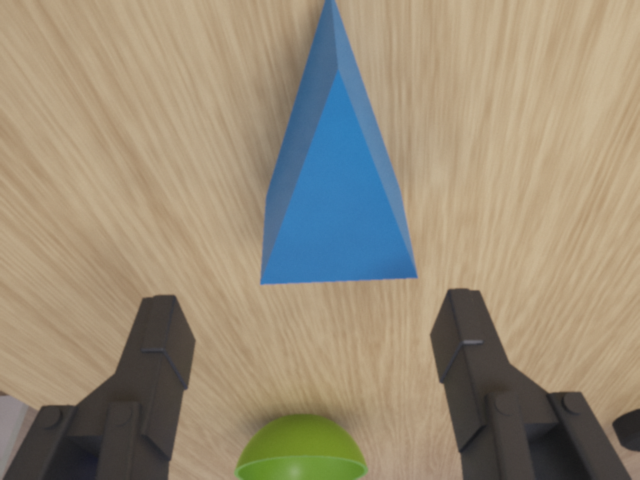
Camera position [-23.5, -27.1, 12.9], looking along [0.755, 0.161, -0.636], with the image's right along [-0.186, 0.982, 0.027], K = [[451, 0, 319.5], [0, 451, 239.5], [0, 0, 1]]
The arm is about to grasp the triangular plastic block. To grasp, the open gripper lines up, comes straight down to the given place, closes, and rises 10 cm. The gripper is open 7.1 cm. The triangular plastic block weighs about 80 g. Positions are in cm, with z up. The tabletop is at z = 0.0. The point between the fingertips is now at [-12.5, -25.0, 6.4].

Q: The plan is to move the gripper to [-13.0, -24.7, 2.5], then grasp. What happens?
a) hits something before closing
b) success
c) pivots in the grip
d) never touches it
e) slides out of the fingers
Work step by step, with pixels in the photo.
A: Open fingertips: [213, 206] and [428, 202]
Their height above the table: 2.5 cm
Way in: clear.
The fingers overlap it by 1.7 cm from their tips.
Width at the pads: 4.8 cm
Once gripped, the pads press on it about 20° from head-on.
Weight: about 80 g
Center of mass: [335, 182], 0.7 cm horizontally from the middle of where it's gripped
The pads can hold that.
Answer: b

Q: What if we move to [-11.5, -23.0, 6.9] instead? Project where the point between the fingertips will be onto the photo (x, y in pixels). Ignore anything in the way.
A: [372, 351]

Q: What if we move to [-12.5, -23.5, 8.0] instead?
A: [369, 372]

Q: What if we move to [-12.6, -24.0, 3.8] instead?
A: [342, 245]

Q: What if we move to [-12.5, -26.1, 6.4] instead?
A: [273, 312]

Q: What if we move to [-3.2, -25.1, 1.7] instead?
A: [276, 326]

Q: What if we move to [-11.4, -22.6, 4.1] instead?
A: [376, 278]

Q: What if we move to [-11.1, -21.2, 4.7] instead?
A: [414, 300]
